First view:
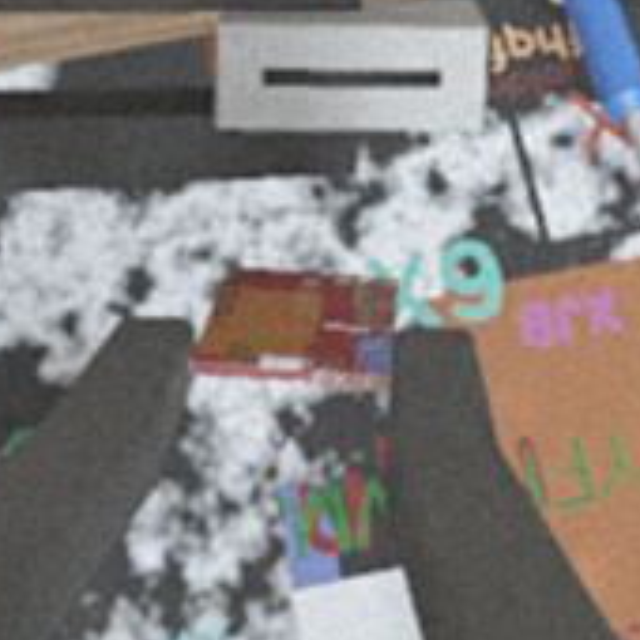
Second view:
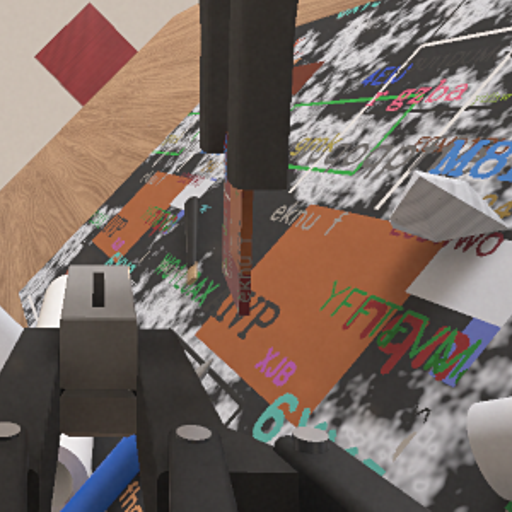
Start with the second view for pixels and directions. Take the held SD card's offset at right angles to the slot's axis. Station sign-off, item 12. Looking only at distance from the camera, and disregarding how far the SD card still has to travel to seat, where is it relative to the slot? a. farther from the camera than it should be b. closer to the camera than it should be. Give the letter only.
b

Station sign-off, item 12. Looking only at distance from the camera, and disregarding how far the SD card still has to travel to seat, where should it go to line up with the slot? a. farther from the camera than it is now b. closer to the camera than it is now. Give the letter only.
a

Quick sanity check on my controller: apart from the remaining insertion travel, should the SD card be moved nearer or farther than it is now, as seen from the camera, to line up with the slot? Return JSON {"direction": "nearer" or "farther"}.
{"direction": "farther"}

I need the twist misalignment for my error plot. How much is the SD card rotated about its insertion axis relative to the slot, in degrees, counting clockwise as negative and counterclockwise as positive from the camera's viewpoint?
-3°

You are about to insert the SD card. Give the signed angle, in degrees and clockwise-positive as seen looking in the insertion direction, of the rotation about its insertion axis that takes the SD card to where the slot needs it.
-3°

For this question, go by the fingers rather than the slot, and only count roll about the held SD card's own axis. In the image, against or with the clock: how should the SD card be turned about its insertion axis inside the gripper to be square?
against the clock

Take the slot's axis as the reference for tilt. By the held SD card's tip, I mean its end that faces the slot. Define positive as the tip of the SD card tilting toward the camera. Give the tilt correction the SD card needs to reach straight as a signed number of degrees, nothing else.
4

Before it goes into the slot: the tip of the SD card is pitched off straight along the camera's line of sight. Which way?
Away from the lens

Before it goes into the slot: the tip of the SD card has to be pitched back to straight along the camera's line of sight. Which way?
Toward the lens

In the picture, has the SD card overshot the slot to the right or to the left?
It has overshot to the right.

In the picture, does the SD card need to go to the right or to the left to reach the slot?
It needs to go to the left.
